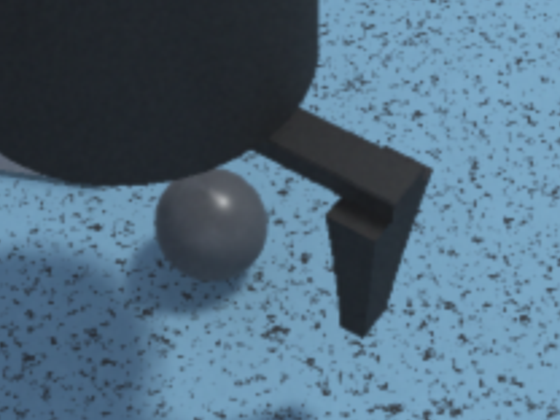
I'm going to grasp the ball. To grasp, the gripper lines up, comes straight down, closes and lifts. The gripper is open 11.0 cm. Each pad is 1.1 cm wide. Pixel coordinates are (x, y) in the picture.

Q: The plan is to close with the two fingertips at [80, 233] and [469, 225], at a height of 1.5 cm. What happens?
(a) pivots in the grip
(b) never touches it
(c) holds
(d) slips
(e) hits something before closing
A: c
